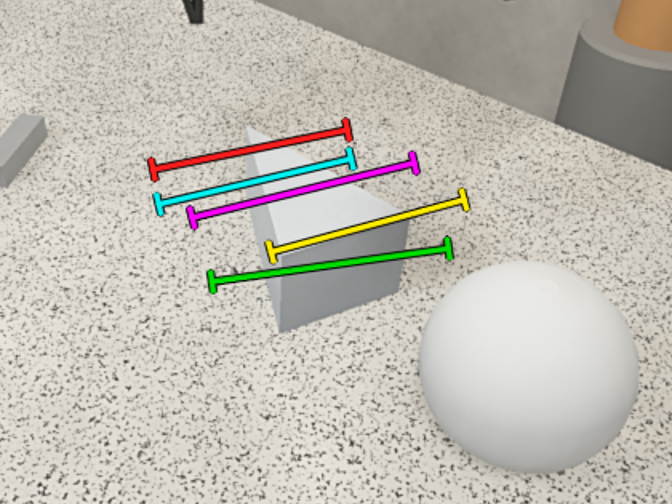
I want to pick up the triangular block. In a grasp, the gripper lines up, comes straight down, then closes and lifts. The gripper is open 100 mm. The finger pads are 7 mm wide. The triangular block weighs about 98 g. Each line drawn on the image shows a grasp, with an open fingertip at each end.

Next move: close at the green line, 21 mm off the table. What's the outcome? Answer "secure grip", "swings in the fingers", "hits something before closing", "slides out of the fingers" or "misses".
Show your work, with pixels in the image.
Open fingertips: [211, 281] and [448, 248]
Way in: clear.
The fingers overlap it by 20 mm from their tips.
Width at the pads: 54 mm
Once gripped, the pads press on it head-on.
Weight: about 98 g
Center of mass: [307, 232], 26 mm horizontally from the middle of where it's gripped
The pads can hold that.
Answer: secure grip
